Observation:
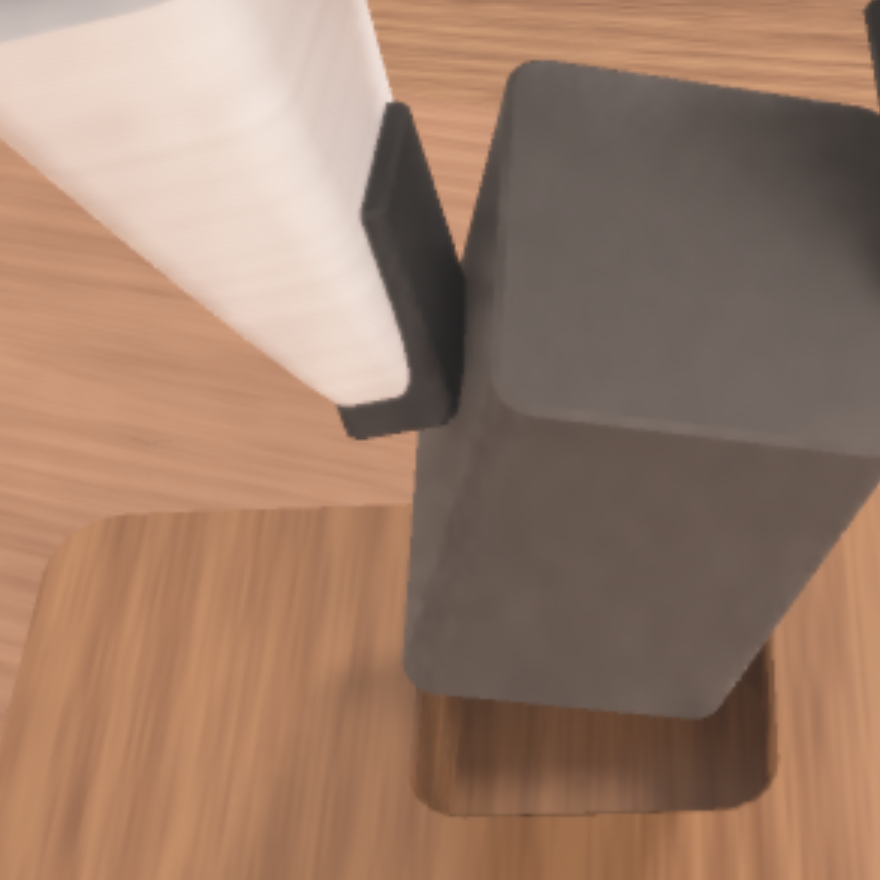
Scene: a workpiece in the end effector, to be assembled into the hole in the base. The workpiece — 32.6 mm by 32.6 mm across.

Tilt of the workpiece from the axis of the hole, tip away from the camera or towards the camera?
away
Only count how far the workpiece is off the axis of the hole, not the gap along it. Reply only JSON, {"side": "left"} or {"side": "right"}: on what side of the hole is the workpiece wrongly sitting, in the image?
{"side": "left"}
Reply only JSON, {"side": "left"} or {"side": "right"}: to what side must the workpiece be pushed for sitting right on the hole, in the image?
{"side": "right"}
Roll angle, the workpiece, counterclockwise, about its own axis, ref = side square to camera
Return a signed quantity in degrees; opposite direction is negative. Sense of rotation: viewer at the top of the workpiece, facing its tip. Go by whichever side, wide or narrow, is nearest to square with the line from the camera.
20
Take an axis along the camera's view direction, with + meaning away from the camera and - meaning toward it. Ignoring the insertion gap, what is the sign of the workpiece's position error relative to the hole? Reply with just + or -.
+
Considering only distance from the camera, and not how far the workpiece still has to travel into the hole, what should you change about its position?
Move it closer to the camera
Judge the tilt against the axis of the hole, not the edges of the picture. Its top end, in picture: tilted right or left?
right
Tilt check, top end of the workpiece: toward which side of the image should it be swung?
Left
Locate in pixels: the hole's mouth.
[594, 665]
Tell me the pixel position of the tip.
[567, 560]
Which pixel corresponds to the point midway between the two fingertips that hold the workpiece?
[683, 319]
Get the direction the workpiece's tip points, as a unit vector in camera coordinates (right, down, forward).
[-0.19, 0.40, 0.90]
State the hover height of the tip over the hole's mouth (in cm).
1.59
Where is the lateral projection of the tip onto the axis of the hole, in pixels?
[583, 569]
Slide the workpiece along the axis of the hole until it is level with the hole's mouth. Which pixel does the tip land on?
[579, 656]
